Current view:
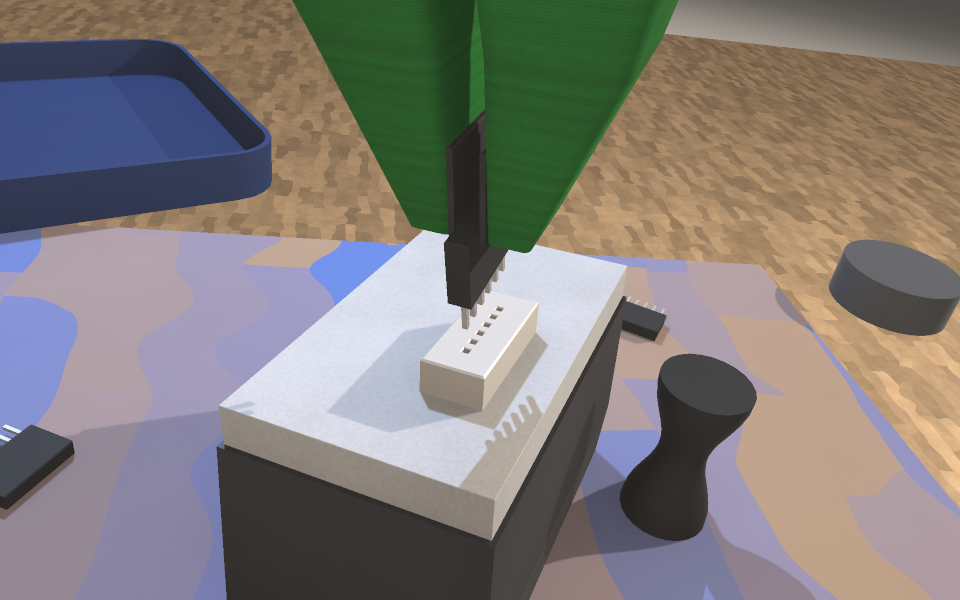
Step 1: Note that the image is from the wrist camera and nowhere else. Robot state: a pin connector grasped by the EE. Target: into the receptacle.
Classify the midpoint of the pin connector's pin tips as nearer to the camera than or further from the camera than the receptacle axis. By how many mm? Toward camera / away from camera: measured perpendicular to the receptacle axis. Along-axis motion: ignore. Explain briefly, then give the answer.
Leading end at (484, 297), receptacle at (483, 328)
Gap along the axis ≈ 10.7 mm
Pushed straight in, it lands at (481, 343)
Its miss has a component of 15.2 px nearer to the camera
Scale that way ≈ 2.74 px/mm
Offset = 15.2 / 2.74 = 5.5 mm
Answer: Nearer, 5.5 mm

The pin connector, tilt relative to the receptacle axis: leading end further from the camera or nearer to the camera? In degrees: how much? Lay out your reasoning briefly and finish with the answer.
Leading end at (484, 297)
10 mm back along its center line: (483, 256)
If it were straight, that would be at (487, 250)
The difference has a component of 5.3 px nearer to the camera
At about 2.5 px/mm, that's 5.3 / 2.5 = 2.1 mm
Its rear end leans asin(2.1 / 10) = 12° that way, so its leading end points further from the camera
Answer: Further, 12°

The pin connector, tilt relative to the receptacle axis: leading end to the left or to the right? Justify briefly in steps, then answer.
Leading end at (484, 297)
10 mm back along its center line: (483, 256)
If it were straight, that would be at (487, 250)
The difference has a component of 3.3 px to the left
At about 5.47 px/mm, that's 3.3 / 5.47 = 0.6 mm
Its rear end leans asin(0.6 / 10) = 3° that way, so its leading end points to the right
Answer: Right

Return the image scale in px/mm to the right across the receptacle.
4.9

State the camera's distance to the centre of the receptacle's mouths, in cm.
15.8 cm

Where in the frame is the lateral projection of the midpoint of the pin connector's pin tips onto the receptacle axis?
(486, 282)
